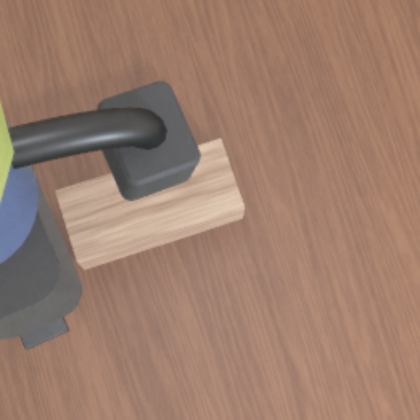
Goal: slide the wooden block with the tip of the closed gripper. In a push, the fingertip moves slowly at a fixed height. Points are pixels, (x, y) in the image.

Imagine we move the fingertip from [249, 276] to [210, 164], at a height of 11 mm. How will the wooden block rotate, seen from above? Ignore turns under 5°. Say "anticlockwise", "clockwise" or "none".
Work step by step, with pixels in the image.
In the image, it goes mostly up.
The center of mass is at [151, 205].
The push's line passes right of the center of mass.
Pushing up, right of the center of mass, turns it counterclockwise.
Answer: anticlockwise
